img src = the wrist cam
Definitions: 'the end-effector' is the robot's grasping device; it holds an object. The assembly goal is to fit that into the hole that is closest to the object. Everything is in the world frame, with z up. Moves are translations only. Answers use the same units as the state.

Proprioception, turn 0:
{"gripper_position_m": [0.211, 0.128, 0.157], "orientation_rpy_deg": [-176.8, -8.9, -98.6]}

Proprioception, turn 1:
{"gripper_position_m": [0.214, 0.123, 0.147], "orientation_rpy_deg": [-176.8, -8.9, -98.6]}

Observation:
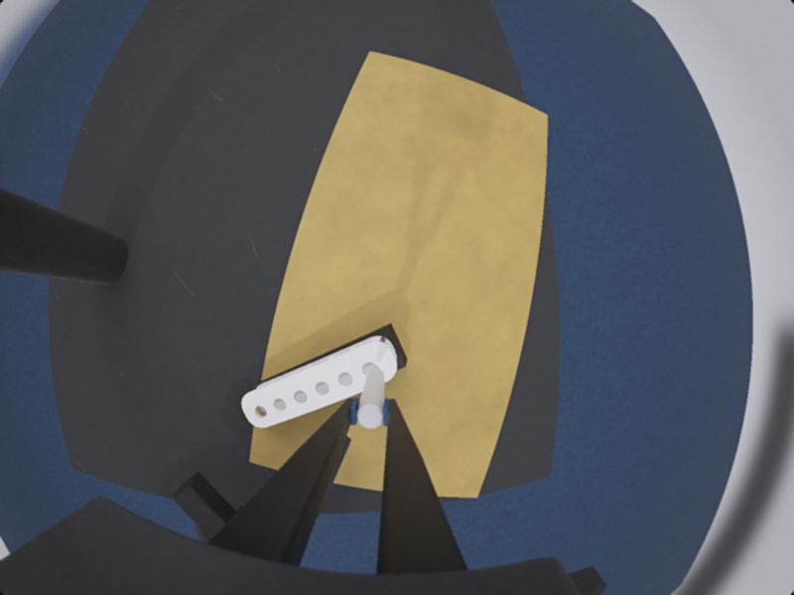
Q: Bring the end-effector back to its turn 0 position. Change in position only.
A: [-0.003, 0.005, 0.010]
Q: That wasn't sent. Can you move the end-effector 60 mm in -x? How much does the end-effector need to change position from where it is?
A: [-0.060, 0.000, 0.000]
